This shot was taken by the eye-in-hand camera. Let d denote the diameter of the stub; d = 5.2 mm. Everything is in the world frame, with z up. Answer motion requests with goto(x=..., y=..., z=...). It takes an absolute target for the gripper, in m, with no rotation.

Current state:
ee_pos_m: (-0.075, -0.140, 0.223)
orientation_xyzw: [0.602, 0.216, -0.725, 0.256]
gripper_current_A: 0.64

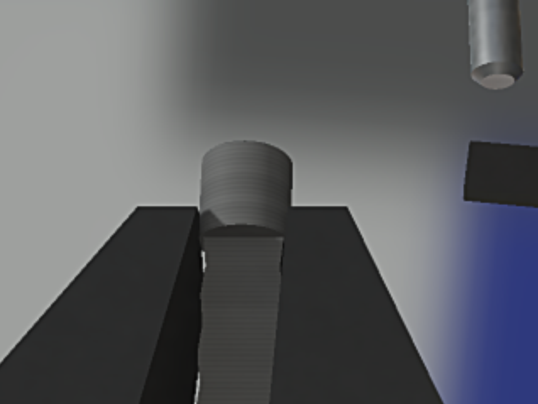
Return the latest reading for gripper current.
0.64 A
